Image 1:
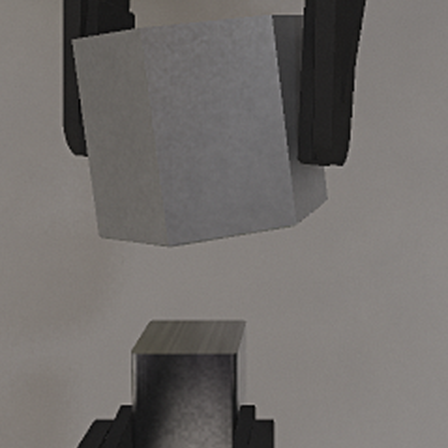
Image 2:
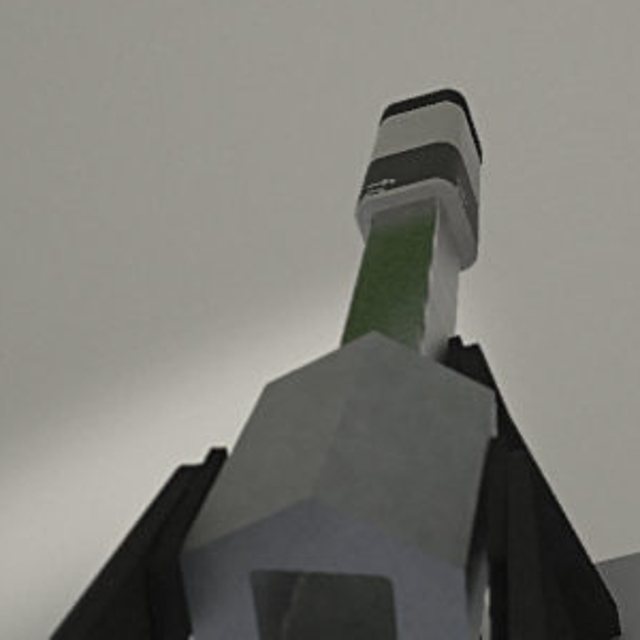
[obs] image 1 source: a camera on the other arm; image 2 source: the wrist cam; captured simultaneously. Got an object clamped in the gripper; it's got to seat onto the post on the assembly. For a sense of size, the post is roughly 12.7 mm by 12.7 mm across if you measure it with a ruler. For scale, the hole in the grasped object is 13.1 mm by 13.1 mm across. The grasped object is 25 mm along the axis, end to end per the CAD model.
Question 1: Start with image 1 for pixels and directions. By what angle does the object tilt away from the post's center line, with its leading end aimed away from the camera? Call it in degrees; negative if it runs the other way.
-1
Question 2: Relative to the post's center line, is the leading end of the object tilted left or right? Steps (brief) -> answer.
Leading end at (217, 219)
20 mm back along its center line: (198, 66)
If it were straight, that would be at (215, 65)
The difference has a component of 17.5 px left
At about 7.9 px/mm, that's 17.5 / 7.9 = 2.2 mm
Its tail end leans asin(2.2 / 20) = 6° that way, so its leading end points right
So: Right
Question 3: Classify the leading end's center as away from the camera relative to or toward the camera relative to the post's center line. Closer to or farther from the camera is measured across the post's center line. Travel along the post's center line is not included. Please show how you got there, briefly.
Image 1: leading end at (217, 219), post at (191, 335)
Image 2: leading end at (384, 440), post at (389, 410)
Let g be the gap along the axis, d the offset away from image 1's camera, and s the offset to the right in image 1
s ≈ 3.5 mm
In image 1 it looks 14.6 mm out along the axis: 0.95 g + 0.32 d - 0.01 s = 14.6
In image 2 it looks 3.3 mm out along the axis: 0.61 g - 0.66 d - 0.44 s = 3.3
Solving: g = 13.6 mm, d = 5.3 mm
So: Away
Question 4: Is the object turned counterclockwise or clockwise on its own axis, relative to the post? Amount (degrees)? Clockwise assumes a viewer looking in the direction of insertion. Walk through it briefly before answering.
Across its leading end, its midline runs from (127, 225) to (313, 213)
Matched to the post, that would run from (118, 230) to (317, 208)
So it's rolled about 15° clockwise
So: 15° clockwise
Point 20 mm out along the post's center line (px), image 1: (189, 177)
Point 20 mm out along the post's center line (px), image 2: (371, 524)
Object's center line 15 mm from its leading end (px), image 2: (353, 541)
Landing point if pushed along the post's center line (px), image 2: (395, 369)
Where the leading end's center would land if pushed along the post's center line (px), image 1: (218, 321)
